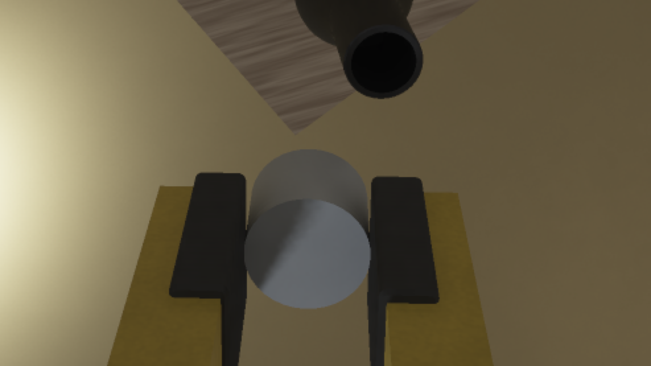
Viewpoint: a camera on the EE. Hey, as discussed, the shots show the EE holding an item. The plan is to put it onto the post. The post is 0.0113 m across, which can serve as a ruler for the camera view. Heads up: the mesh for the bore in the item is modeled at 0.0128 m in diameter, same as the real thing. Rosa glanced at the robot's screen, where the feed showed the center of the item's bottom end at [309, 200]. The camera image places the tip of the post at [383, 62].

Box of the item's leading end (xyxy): [251, 148, 367, 250]
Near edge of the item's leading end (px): [294, 149]
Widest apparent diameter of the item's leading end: 116 px
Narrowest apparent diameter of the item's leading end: 102 px

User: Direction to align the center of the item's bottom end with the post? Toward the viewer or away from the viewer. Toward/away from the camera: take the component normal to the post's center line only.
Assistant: Toward

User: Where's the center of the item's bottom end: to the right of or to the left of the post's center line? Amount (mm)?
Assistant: 15.4 mm left

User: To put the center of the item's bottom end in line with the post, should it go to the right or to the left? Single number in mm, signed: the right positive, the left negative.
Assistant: 15.4
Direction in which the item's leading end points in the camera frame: [0.03, -0.34, 0.94]
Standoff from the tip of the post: 2.1 mm

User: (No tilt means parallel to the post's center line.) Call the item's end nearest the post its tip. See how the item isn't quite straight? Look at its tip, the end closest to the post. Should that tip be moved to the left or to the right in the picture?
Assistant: Left
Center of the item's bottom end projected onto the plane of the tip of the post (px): [307, 192]
